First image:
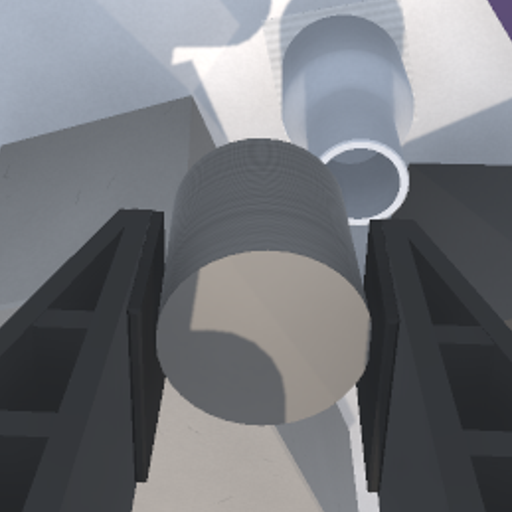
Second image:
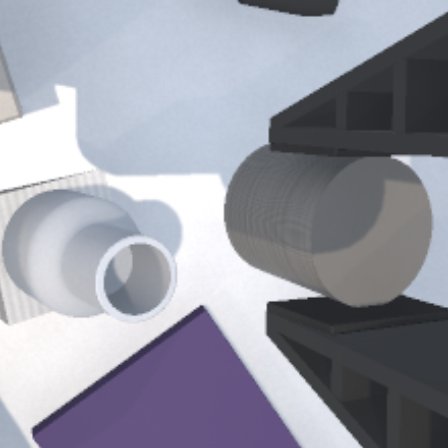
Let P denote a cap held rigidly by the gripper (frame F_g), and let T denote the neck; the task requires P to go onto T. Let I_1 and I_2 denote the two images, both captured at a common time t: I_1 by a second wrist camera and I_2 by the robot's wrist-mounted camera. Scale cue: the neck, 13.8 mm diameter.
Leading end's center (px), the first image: (258, 213)
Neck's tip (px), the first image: (359, 184)
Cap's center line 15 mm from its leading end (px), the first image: (262, 299)
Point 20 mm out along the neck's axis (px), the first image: (372, 270)
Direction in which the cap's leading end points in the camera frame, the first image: [-0.02, -0.39, 0.92]
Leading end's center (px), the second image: (280, 206)
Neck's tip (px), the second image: (138, 279)
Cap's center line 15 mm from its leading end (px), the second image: (345, 223)
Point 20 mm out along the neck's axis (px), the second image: (193, 303)
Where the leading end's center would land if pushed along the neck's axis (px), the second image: (199, 191)
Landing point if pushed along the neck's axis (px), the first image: (264, 112)
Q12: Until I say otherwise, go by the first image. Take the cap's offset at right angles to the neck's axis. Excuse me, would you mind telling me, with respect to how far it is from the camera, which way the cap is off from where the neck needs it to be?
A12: Too near the camera
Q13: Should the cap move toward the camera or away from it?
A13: away
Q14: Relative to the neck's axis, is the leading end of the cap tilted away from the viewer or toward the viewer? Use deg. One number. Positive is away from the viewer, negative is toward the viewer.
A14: 1
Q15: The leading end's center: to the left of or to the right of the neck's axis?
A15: Left
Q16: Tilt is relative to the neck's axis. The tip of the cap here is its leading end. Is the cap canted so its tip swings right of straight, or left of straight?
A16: Left
